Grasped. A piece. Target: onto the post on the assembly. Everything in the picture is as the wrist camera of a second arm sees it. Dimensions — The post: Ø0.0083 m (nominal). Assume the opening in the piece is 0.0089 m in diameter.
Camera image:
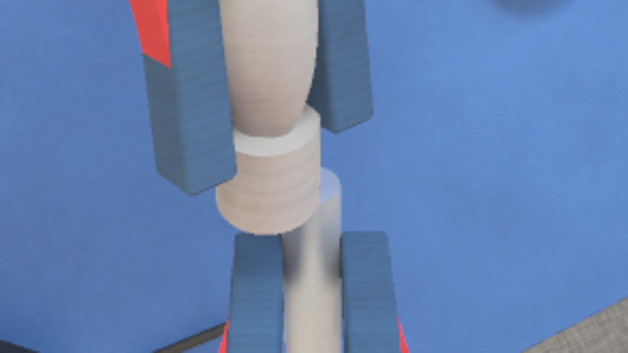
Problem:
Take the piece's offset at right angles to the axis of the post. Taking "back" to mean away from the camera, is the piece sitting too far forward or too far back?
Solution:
too far forward
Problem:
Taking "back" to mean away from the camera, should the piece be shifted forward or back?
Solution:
back
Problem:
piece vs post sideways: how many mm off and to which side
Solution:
5.8 mm, left
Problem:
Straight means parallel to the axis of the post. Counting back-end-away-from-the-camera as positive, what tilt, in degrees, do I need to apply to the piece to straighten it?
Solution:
7 degrees
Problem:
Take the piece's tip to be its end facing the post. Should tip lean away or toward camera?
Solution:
toward
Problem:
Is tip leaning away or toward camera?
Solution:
away
